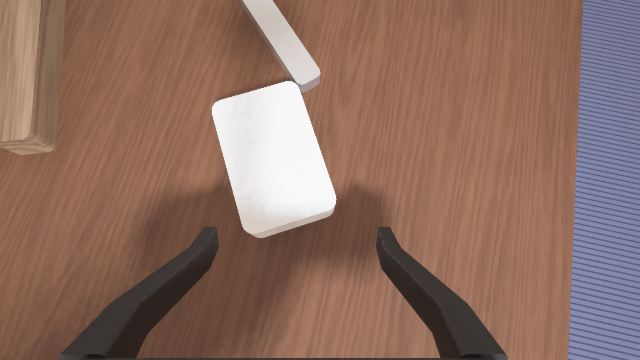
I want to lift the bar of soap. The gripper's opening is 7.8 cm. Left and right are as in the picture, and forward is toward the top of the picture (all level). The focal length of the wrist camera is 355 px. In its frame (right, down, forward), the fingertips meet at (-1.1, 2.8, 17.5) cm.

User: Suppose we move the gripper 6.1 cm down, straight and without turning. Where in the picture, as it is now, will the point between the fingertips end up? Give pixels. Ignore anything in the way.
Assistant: (302, 246)

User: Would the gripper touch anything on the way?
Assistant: Yes
